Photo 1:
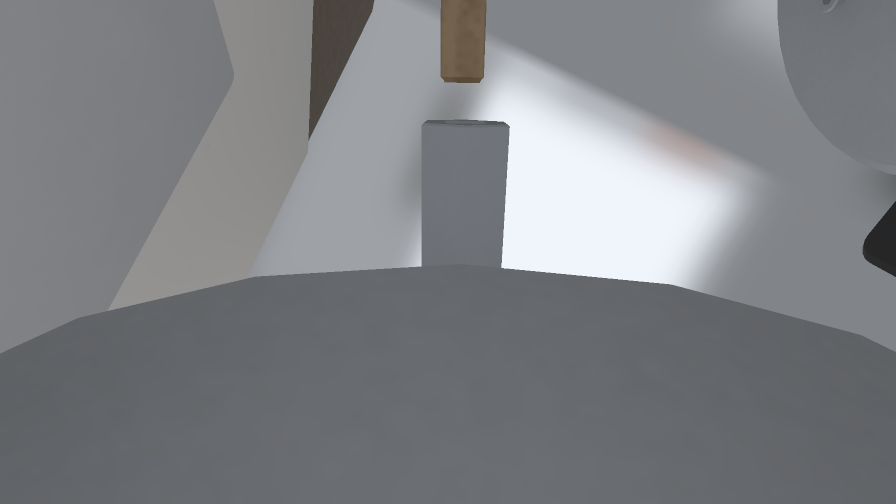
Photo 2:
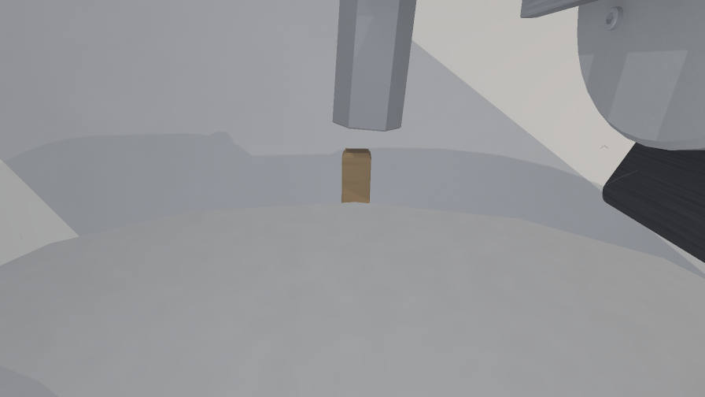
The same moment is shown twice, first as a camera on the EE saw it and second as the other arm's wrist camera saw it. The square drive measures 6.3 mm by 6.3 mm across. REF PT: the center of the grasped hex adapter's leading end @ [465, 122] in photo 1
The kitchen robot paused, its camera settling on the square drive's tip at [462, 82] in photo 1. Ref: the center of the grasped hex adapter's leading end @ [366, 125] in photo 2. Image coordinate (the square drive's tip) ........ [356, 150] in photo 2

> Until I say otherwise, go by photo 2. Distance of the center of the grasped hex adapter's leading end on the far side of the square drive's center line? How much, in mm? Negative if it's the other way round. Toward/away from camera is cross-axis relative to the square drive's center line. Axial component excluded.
-1
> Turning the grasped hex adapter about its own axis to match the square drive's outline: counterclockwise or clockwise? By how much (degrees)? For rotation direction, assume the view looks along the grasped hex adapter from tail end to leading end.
1° counterclockwise
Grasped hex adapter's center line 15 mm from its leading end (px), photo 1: [462, 217]
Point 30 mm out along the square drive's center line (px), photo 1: [459, 262]
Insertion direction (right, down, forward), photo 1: [0.01, -0.92, -0.38]
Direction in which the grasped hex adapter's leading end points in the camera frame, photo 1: [0.02, -0.94, -0.33]
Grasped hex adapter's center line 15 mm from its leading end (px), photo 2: [373, 51]
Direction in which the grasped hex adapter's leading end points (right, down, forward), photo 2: [-0.08, 0.94, 0.33]
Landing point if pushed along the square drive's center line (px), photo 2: [365, 151]
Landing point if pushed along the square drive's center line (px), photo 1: [466, 82]
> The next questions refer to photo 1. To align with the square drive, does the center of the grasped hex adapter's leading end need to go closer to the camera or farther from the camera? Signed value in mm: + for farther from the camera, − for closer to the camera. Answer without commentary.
2
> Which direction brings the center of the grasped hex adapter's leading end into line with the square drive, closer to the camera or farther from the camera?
Farther
